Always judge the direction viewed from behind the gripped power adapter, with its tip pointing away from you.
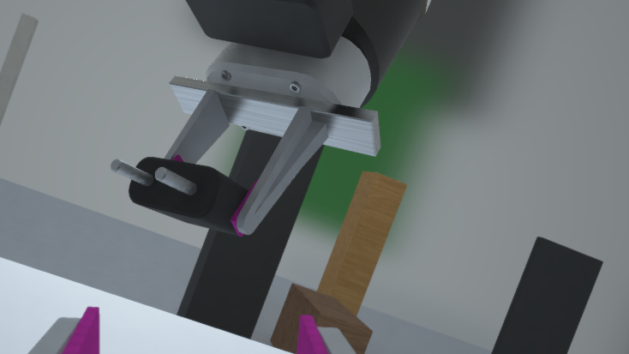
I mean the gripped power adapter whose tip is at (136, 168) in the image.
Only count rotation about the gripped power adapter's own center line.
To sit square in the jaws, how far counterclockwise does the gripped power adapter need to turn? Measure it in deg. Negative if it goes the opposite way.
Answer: +6

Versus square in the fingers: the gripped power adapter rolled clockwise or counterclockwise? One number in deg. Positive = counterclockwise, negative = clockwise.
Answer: -6
